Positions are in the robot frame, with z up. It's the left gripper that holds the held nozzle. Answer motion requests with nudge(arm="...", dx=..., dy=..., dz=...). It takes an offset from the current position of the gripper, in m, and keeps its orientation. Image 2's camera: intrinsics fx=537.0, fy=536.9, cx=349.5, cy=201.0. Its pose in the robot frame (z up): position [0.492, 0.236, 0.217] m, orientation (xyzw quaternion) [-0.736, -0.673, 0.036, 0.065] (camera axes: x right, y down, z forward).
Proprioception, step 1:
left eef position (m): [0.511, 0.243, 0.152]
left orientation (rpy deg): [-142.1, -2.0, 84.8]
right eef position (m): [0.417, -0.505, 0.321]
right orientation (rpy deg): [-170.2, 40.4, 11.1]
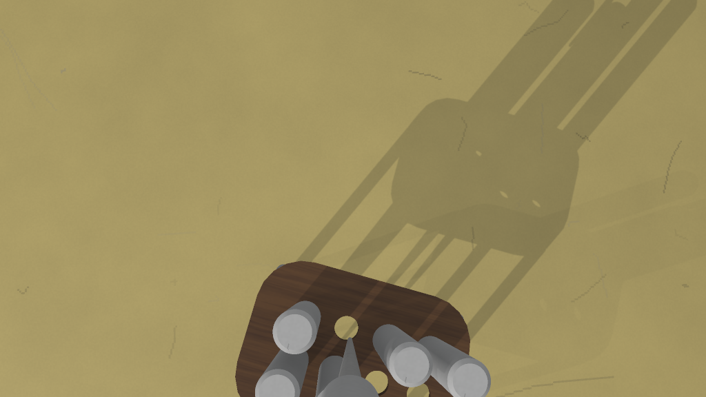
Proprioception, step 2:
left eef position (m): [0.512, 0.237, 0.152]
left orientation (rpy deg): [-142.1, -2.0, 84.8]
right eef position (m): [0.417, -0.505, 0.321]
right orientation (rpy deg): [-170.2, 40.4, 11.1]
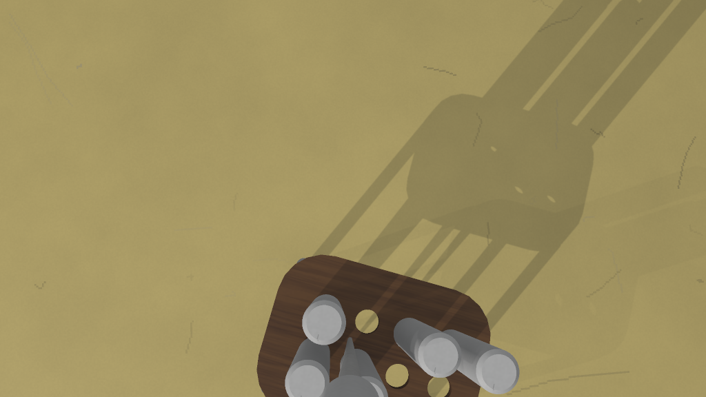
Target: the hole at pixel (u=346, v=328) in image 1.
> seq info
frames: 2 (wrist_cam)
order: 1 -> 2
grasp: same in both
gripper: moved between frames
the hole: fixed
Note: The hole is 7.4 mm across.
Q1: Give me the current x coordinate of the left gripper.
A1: 0.512 m
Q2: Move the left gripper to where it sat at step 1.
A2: nudge(arm="left", dx=-0.001, dy=0.006, dz=0.000)
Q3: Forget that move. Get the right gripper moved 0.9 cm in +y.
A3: nudge(arm="right", dx=0.000, dy=0.009, dz=0.000)
